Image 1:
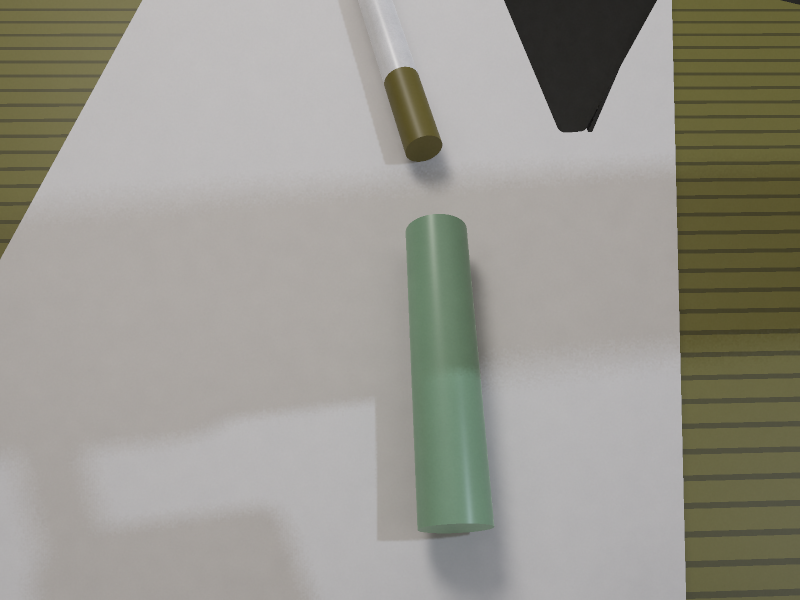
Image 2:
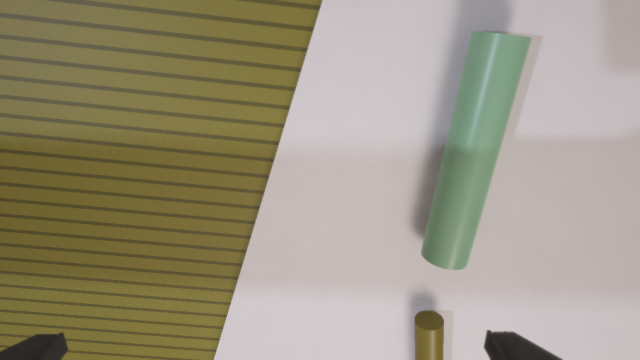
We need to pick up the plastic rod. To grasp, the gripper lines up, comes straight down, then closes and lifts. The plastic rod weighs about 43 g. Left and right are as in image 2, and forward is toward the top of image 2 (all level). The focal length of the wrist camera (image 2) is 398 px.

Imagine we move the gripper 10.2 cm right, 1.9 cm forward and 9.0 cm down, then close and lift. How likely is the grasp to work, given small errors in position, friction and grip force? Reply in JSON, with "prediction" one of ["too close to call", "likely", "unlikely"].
{"prediction": "too close to call"}
